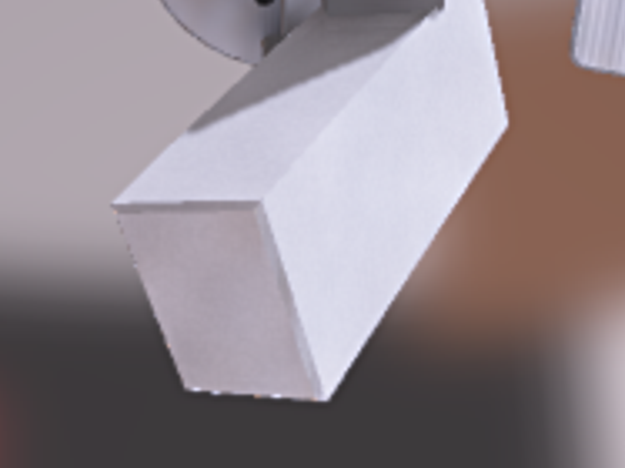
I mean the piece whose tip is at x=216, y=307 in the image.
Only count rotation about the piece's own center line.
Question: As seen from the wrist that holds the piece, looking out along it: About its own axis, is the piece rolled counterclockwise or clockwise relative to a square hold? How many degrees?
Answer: 16 deg clockwise
